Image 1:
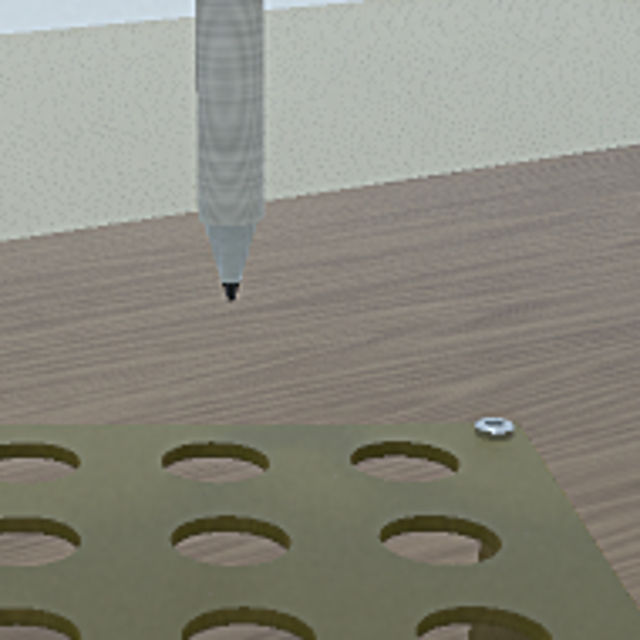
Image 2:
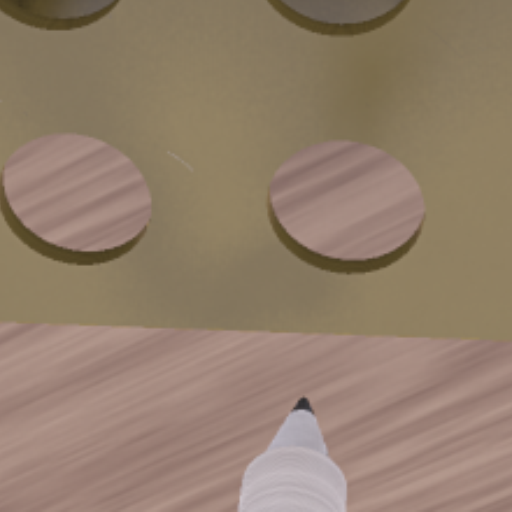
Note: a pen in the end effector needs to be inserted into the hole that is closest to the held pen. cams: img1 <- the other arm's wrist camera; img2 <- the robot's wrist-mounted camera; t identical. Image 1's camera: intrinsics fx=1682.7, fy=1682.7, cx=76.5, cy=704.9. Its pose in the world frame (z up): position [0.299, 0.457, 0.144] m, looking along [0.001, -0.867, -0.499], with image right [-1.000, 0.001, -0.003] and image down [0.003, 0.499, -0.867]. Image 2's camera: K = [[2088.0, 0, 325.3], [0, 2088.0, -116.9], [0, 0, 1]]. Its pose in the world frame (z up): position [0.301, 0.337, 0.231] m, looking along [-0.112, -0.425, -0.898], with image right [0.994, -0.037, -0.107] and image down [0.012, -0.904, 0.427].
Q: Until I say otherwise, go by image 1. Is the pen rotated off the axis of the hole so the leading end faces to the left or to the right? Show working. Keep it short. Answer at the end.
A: Leading end at [231, 300]
30 mm back along its center line: [230, 94]
If it were straight, that would be at [240, 93]
The difference has a component of 9.8 px to the left
At about 7.05 px/mm, that's 9.8 / 7.05 = 1.4 mm
Its back end leans asin(1.4 / 30) = 3° that way, so its leading end points to the right
Answer: Right
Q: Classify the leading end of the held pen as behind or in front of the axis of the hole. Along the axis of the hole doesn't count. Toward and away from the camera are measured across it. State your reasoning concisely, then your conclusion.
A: Image 1: leading end at [231, 300], hole at [215, 461]
Image 2: leading end at [303, 401], hole at [345, 208]
Let g be the gap along the axis, d the offset away from image 1's camera, and s the offset to the right in image 1
s ≈ 1.4 mm
In image 1 it looks 24.1 mm out along the axis: 0.93 g + 0.37 d = 24.1
In image 2 it looks 19.0 mm out along the axis: 0.57 g + 0.82 d + 0.07 s = 19.0
Solving: g = 23.1 mm, d = 7.0 mm
Answer: Behind
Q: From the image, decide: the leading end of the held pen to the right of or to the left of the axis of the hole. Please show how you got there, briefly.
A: Leading end at [231, 300], hole at [215, 461]
Gap along the axis ≈ 23.2 mm
Pushed straight in, it lands at [225, 445]
Its miss has a component of 8.9 px to the right
Scale that way ≈ 6.41 px/mm
Offset = 8.9 / 6.41 = 1.4 mm
Answer: Right
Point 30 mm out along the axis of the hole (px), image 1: [223, 268]
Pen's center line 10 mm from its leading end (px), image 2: [296, 469]
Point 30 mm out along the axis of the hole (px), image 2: [313, 391]
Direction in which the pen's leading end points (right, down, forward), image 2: [0.06, -0.41, 0.91]
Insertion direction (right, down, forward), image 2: [0.11, -0.43, 0.90]
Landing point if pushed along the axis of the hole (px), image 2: [329, 260]
